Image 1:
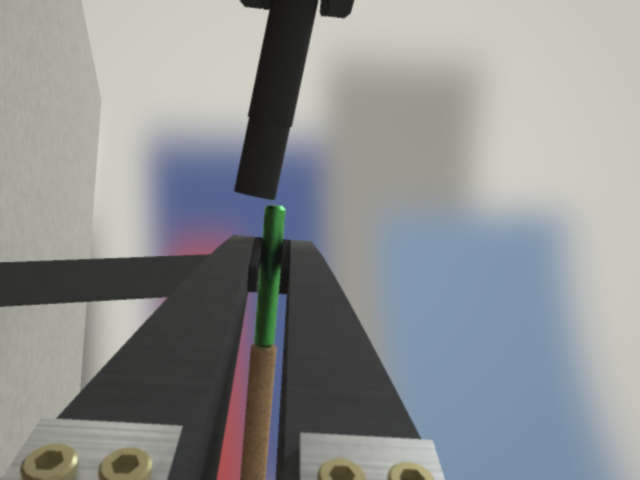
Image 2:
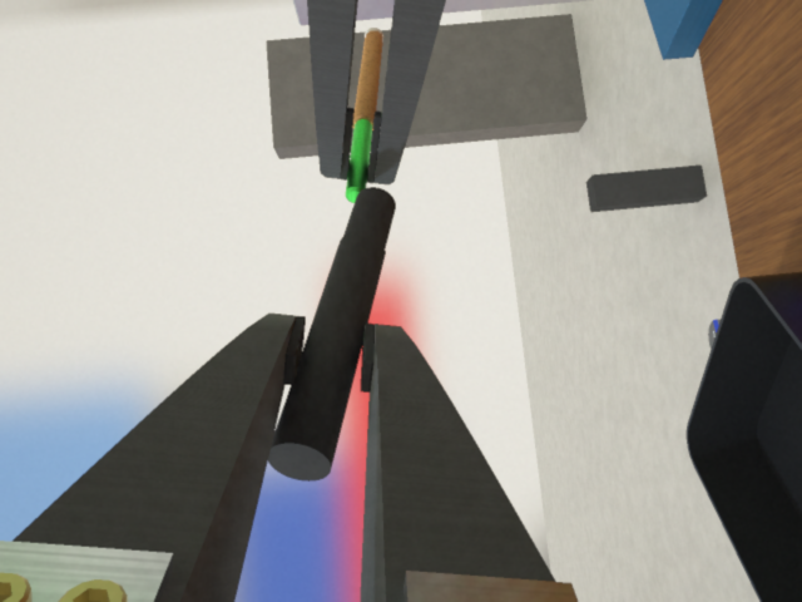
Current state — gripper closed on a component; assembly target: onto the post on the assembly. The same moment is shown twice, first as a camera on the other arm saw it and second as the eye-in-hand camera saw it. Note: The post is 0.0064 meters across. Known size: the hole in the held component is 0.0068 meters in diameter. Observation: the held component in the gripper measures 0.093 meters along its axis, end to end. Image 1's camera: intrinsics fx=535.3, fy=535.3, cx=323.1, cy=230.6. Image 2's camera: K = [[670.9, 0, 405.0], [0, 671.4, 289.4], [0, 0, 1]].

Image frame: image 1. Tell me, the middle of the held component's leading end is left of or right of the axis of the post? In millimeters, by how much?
Left, 6.6 mm

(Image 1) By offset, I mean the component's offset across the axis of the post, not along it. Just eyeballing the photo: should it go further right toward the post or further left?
It should go further right.

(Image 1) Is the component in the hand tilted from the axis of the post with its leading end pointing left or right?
Left

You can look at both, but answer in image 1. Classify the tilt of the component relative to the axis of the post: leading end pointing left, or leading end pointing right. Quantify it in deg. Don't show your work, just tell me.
Left, 7.1°

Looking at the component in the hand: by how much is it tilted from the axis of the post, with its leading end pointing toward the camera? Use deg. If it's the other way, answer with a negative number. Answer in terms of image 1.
0.0

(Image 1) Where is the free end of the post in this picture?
(275, 205)

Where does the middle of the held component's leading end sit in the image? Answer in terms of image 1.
(254, 195)

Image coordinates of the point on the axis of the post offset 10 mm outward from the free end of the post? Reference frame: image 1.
(278, 172)

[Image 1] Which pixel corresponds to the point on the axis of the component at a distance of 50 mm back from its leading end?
(288, 30)

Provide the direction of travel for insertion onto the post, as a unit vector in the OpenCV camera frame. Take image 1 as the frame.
[-0.09, 0.99, 0.09]

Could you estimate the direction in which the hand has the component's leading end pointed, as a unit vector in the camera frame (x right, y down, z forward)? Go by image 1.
[-0.21, 0.97, 0.07]

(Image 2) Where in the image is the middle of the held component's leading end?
(375, 203)

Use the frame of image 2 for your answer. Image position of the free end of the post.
(355, 197)

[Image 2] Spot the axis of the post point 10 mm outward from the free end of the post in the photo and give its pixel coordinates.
(352, 216)

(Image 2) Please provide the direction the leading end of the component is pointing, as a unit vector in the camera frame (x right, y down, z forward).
[0.14, -0.67, 0.73]

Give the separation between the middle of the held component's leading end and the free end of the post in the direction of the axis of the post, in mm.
2.4 mm

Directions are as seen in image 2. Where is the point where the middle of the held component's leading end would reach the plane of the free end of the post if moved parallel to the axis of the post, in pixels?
(376, 199)

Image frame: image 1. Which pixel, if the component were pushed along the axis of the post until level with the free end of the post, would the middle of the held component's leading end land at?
(253, 203)
